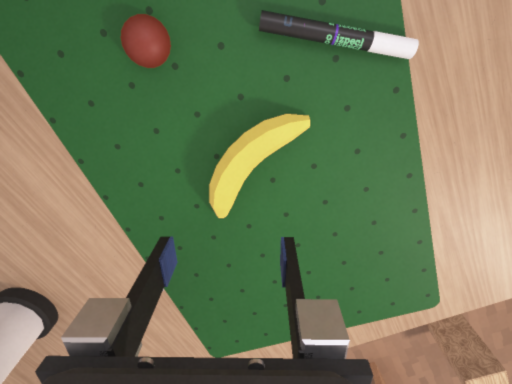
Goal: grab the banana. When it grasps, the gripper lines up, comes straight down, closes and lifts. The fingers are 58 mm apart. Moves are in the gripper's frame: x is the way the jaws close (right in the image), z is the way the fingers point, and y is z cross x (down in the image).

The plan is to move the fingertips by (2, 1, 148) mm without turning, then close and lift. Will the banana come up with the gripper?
No

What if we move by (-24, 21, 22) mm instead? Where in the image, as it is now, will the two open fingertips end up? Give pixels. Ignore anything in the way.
(152, 254) and (240, 255)

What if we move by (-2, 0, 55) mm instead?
(193, 202) and (272, 202)

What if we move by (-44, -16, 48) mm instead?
(127, 186) and (211, 186)

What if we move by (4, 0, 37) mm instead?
(196, 215) and (282, 215)
